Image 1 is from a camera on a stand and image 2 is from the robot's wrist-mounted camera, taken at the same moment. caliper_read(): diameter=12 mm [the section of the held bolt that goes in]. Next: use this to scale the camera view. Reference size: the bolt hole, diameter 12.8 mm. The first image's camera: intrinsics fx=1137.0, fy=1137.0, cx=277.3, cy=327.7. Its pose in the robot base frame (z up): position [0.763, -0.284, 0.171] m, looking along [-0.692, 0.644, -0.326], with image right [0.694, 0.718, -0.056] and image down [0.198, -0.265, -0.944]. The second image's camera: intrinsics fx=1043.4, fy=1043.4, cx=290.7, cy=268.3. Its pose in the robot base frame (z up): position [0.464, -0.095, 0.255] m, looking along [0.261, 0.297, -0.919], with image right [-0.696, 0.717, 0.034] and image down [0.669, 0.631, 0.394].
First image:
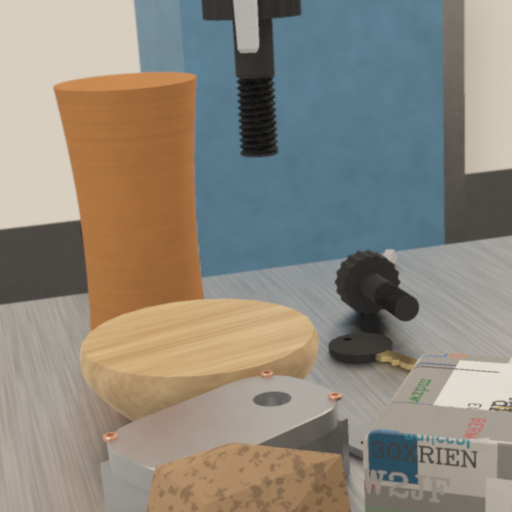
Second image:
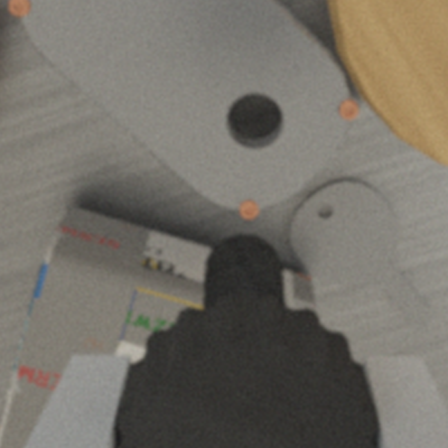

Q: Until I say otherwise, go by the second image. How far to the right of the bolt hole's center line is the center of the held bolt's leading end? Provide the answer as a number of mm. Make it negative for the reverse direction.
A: -1.9
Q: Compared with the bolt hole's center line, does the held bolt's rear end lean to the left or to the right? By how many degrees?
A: 1° right
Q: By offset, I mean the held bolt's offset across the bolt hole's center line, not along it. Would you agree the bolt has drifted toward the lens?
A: No
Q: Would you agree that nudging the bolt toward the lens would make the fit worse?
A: No
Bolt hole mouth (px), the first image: (272, 398)
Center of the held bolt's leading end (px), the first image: (259, 154)
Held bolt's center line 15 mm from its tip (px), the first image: (256, 104)
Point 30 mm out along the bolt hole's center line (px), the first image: (266, 312)
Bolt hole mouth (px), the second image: (254, 121)
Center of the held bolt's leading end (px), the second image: (243, 268)
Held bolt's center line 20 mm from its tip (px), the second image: (244, 327)
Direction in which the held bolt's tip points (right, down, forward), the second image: [-0.05, -0.40, 0.91]
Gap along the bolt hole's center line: 80.9 mm
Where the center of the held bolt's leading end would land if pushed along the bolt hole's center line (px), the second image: (246, 125)
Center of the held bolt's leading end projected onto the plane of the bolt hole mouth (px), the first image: (274, 401)
